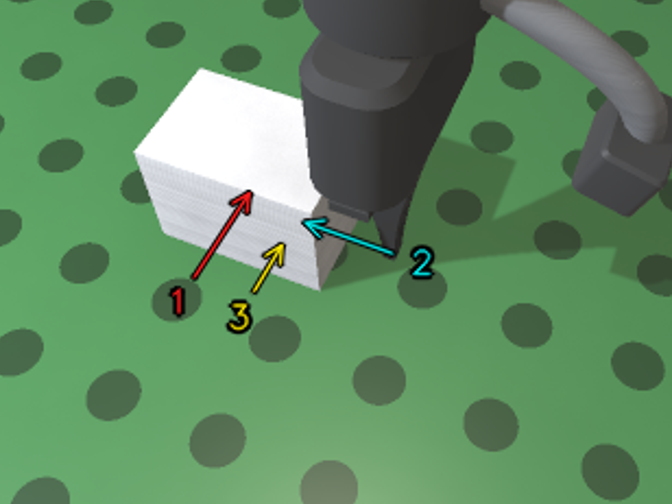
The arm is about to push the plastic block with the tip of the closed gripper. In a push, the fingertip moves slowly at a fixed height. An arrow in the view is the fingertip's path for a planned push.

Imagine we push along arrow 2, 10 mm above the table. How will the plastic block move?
It slides along with almost no turn.
